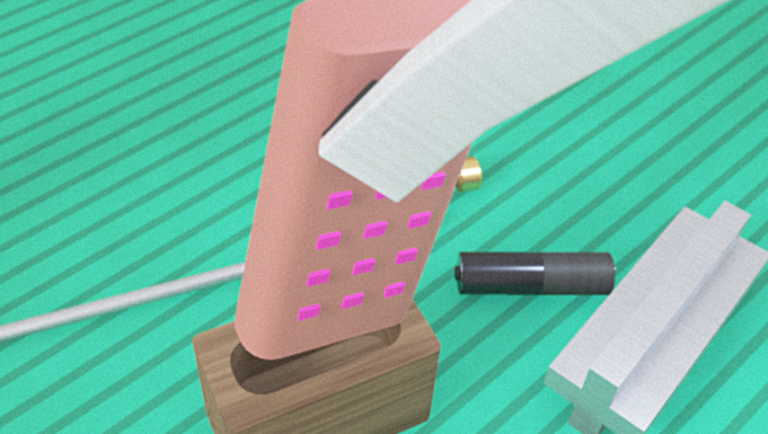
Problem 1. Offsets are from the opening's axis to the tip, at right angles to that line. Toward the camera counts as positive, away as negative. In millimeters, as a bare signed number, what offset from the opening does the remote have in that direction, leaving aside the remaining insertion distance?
2.1
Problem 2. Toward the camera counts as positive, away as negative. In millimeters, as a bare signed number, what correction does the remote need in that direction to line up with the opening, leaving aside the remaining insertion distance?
-2.1
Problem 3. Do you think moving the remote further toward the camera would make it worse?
Yes
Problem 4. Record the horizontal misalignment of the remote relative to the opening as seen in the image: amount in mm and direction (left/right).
1.7 mm right
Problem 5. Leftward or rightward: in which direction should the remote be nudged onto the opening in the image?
Leftward
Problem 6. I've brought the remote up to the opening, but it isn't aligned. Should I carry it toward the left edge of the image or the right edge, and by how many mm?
The left edge, 1.7 mm
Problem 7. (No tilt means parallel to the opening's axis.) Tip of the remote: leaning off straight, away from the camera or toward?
Toward
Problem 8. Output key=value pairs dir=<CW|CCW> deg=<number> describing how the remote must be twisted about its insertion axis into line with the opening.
dir=CW deg=2
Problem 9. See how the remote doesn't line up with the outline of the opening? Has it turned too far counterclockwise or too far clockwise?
counterclockwise
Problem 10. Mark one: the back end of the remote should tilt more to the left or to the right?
left
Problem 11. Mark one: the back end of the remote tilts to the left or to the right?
right
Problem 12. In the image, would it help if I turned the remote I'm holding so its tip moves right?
Yes
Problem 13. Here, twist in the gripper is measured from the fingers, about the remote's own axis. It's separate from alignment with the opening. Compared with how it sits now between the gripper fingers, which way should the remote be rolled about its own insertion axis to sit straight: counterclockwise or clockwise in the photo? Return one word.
clockwise
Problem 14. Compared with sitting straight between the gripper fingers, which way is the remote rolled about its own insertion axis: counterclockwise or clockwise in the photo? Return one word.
counterclockwise
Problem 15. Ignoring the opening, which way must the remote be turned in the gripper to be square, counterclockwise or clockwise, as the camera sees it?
It must be turned clockwise in the gripper.
